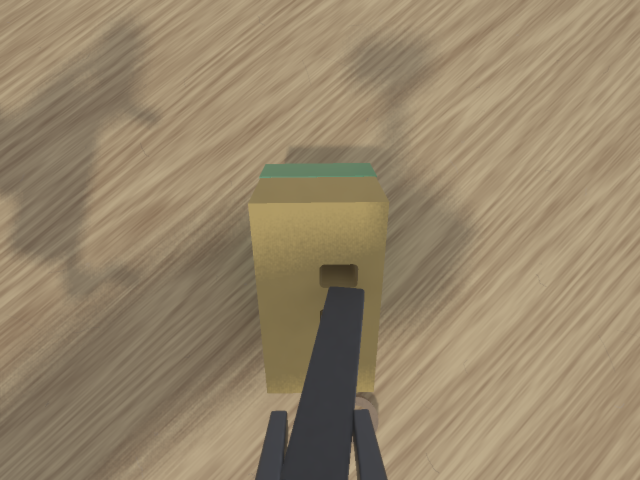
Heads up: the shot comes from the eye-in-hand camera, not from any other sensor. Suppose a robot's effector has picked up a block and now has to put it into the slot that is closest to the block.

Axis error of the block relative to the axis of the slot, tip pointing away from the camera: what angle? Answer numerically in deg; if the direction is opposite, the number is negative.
2

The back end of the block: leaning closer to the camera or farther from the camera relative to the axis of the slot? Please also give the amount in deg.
2° closer

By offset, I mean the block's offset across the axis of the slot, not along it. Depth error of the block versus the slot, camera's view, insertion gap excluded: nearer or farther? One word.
farther

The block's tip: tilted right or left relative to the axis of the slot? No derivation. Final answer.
right
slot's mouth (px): [338, 276]
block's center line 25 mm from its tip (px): [339, 336]
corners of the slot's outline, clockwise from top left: [319, 264], [358, 264], [357, 287], [319, 288]

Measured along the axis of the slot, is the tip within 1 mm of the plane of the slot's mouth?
no
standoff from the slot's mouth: 6.8 mm
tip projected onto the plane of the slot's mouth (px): [345, 288]
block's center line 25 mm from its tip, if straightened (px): [351, 337]
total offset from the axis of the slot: 7.3 mm
